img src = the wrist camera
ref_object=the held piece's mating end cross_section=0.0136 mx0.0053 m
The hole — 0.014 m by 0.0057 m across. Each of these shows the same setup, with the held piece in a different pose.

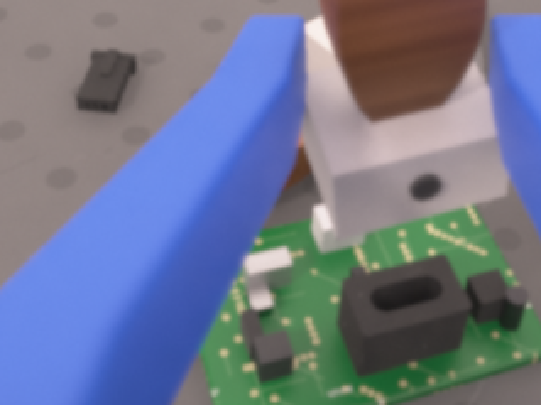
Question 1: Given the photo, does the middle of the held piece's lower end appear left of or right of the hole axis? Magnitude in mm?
3.5 mm left
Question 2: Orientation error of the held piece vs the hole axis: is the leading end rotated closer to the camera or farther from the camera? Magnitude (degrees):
3° farther
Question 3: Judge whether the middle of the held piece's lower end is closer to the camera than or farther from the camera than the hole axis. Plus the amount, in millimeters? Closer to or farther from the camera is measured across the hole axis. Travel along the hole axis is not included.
2.0 mm farther
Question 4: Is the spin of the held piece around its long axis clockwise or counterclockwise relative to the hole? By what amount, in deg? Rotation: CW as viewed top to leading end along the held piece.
3° clockwise

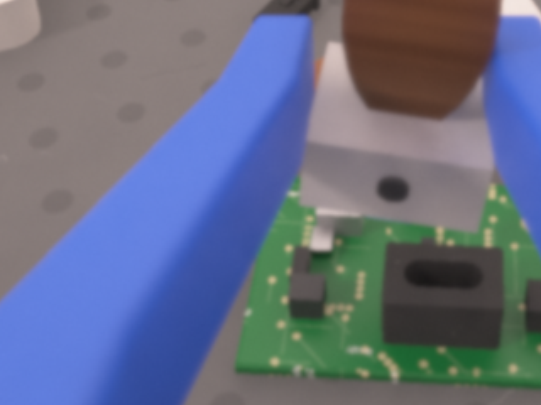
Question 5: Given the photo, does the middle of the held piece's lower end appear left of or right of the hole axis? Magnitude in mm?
9.7 mm left
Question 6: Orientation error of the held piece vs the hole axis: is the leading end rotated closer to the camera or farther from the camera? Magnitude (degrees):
0°
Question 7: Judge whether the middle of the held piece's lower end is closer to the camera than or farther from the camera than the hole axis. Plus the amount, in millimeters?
5.6 mm farther
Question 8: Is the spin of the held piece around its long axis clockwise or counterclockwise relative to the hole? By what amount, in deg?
3° clockwise

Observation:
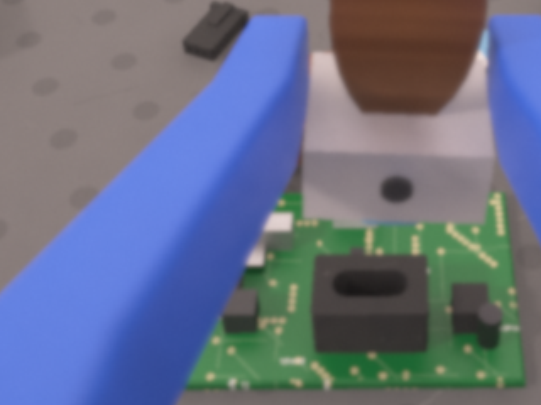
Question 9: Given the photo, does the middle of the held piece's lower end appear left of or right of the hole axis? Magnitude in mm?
3.8 mm right
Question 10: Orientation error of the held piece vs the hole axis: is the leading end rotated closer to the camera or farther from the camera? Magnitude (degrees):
2° closer
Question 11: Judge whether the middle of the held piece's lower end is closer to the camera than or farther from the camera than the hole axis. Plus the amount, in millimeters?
1.3 mm farther
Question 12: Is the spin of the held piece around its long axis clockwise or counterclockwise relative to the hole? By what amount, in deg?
0°

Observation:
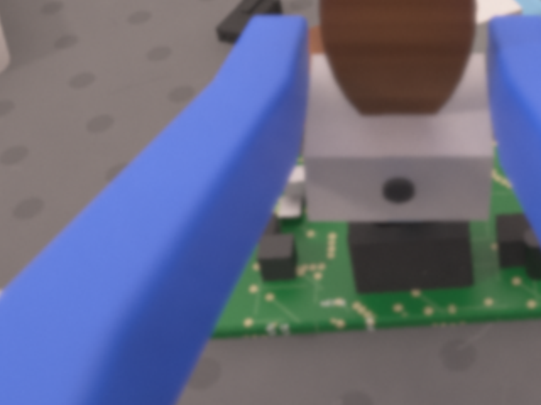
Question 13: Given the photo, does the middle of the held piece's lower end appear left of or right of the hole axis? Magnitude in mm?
1.6 mm left
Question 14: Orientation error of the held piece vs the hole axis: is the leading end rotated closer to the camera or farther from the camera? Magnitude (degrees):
7° farther
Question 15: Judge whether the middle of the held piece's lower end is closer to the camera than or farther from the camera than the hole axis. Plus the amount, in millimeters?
0.8 mm closer
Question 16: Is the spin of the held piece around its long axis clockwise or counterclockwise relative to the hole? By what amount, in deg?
0°

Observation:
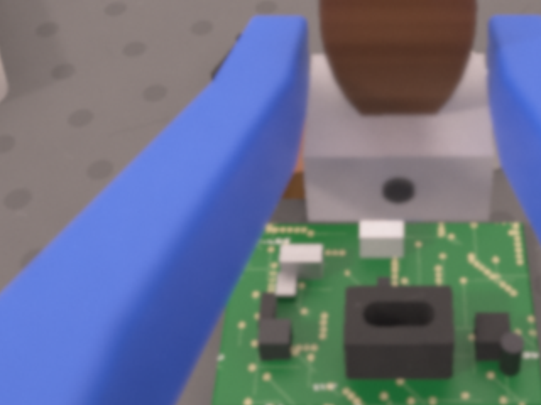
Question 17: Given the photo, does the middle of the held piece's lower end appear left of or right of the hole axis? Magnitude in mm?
0.0 mm
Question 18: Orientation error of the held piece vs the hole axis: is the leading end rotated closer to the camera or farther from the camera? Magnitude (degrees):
0°
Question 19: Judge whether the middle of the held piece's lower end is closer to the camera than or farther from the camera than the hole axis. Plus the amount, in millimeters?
0.0 mm
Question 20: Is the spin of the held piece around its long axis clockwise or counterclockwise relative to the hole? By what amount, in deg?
0°

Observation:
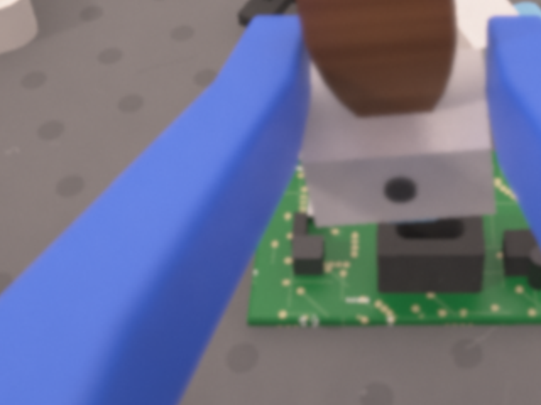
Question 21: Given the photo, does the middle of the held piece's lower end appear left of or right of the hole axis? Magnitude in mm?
3.4 mm left
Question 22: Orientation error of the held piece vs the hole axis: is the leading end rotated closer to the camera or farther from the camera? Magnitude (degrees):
0°
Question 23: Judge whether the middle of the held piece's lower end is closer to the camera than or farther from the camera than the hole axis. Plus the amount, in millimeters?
13.7 mm closer
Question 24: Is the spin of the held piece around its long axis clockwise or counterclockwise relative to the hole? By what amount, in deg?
0°

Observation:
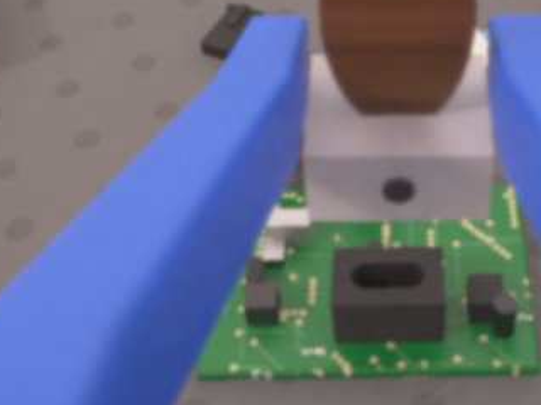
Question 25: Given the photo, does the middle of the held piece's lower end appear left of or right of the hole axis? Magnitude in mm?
2.4 mm right
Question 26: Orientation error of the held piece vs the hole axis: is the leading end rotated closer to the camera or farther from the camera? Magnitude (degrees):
0°
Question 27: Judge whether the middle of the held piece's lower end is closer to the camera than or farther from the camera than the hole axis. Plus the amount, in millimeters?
1.6 mm closer
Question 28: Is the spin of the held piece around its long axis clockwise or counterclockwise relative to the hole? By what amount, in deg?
0°

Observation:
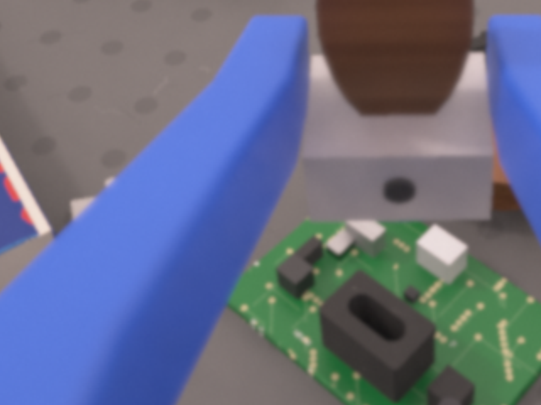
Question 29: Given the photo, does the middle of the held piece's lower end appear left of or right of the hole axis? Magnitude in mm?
5.0 mm right
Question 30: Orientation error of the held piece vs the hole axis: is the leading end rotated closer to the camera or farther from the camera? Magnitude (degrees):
0°
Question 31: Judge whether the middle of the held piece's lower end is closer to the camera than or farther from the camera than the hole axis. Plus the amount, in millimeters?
4.1 mm closer
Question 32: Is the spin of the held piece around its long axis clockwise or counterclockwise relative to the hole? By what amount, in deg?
41° counterclockwise
